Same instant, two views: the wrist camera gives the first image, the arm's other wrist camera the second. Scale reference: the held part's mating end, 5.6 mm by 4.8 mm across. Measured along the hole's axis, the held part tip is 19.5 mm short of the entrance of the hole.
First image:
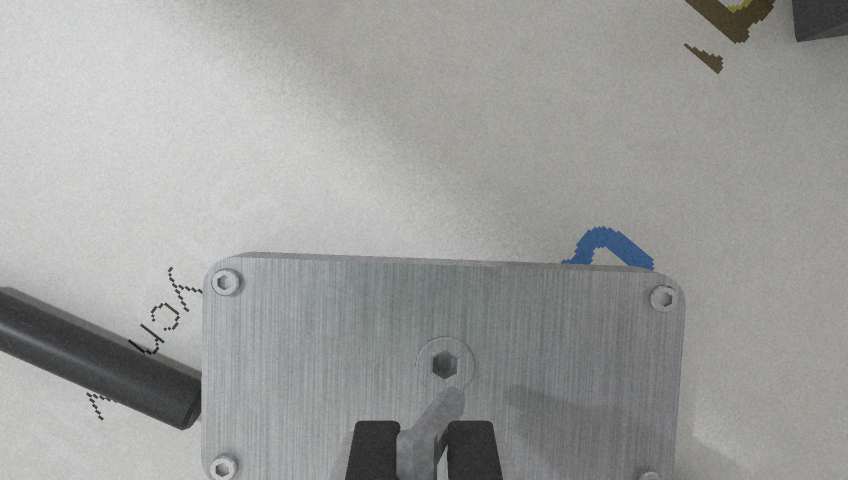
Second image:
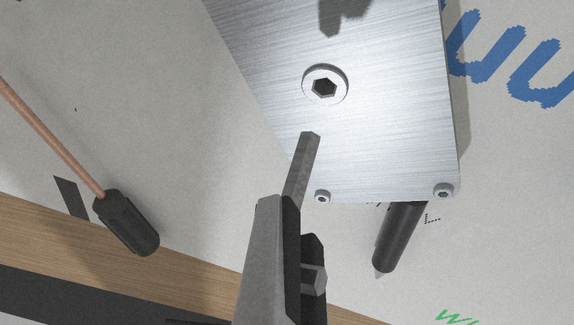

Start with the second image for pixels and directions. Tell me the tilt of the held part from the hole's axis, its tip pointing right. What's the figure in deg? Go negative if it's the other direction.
1
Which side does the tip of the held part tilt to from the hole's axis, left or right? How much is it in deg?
right, 1°
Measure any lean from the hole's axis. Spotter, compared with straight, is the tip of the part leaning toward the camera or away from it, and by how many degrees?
Toward the camera, 13°
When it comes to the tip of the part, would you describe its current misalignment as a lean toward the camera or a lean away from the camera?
Toward
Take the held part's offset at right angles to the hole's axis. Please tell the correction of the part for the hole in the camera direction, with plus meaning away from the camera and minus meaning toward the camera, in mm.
+0.8 mm
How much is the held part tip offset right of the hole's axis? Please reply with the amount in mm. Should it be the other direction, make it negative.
0.1
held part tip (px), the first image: (452, 400)
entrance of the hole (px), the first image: (445, 366)
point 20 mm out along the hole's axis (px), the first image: (449, 398)
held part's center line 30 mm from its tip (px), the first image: (421, 448)
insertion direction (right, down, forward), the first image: [0.00, -0.08, 1.00]
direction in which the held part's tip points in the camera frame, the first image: [0.19, 0.06, 0.98]
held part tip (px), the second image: (310, 136)
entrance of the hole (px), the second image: (324, 88)
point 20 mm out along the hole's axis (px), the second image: (309, 139)
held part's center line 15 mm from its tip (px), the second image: (294, 191)
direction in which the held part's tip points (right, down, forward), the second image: [0.28, -0.86, 0.43]
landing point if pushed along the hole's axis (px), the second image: (324, 86)
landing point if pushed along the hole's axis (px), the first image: (447, 368)
